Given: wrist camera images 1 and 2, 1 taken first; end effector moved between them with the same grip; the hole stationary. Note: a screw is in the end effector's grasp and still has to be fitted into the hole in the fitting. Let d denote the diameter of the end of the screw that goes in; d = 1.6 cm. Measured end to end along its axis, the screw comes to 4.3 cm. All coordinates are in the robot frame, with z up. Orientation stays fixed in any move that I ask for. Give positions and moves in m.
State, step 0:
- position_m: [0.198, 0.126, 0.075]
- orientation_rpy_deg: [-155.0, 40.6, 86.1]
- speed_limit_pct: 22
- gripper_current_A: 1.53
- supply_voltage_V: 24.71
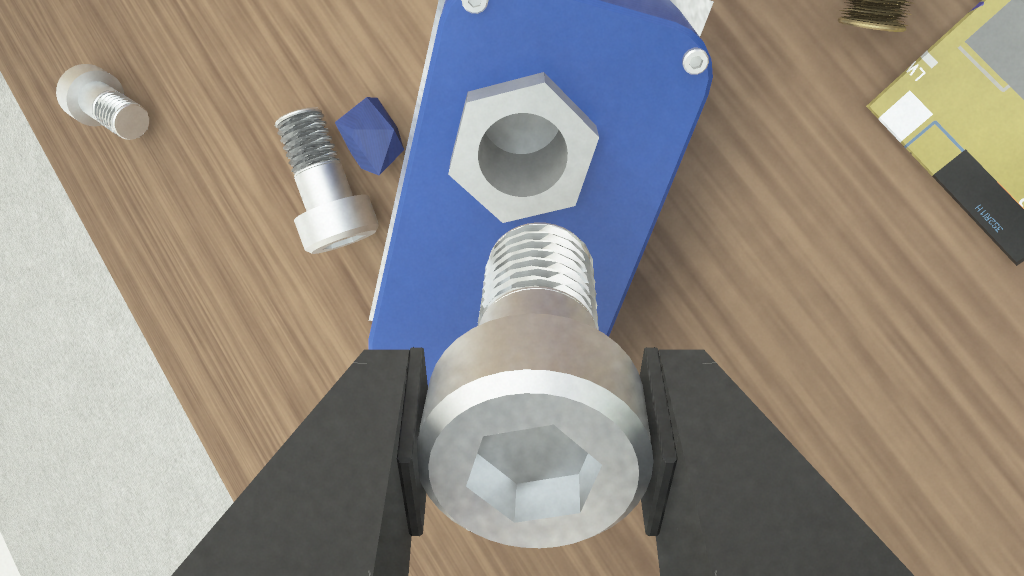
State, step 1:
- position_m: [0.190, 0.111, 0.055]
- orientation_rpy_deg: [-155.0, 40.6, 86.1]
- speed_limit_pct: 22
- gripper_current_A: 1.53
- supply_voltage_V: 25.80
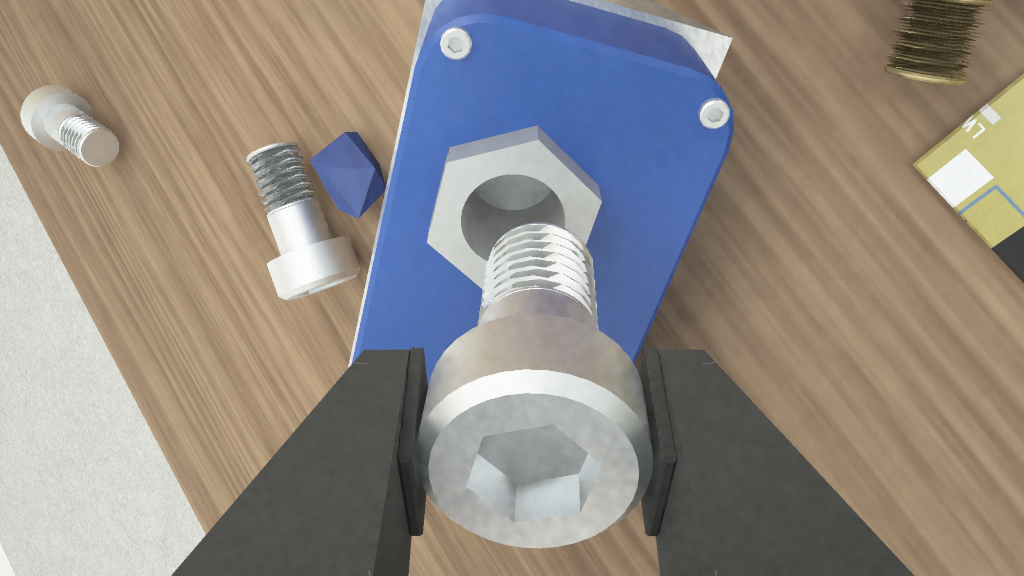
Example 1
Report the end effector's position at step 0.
[0.198, 0.126, 0.075]
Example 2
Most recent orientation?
[-155.0, 40.6, 86.1]
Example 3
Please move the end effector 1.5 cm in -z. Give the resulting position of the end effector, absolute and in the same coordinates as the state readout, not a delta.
[0.190, 0.111, 0.040]
